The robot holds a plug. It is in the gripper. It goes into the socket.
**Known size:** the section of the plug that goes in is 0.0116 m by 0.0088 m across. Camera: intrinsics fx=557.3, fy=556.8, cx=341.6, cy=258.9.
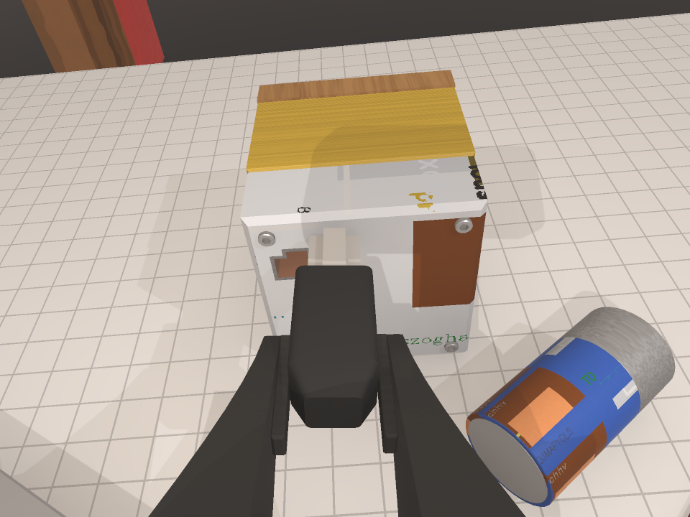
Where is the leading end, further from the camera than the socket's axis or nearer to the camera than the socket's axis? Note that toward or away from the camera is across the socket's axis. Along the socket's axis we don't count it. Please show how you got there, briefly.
Leading end at (334, 245), socket at (299, 267)
Gap along the axis ≈ 2.6 mm
Pushed straight in, it lands at (334, 238)
Its miss has a component of 29.6 px nearer to the camera
Scale that way ≈ 2.89 px/mm
Offset = 29.6 / 2.89 = 10.2 mm
Answer: nearer

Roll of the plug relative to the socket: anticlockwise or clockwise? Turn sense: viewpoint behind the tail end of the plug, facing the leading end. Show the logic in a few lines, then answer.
Across its leading end, its midline runs from (310, 245) to (359, 245)
Matched to the socket, that would run from (310, 247) to (359, 244)
So it's rolled about 5° clockwise
Answer: clockwise

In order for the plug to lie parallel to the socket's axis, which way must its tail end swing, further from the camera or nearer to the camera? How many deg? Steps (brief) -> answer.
If it were straight, the plug would be seen about 44° from end-on
It's seen about 39° from end-on
Its tail end leans 44 - 39 = 5° nearer to the camera, so its leading end points further from the camera
Answer: 5° further

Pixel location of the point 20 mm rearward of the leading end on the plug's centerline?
(334, 305)

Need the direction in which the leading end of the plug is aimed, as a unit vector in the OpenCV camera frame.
[-0.01, -0.64, 0.77]

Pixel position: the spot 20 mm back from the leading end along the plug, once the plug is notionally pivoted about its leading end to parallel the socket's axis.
(335, 310)
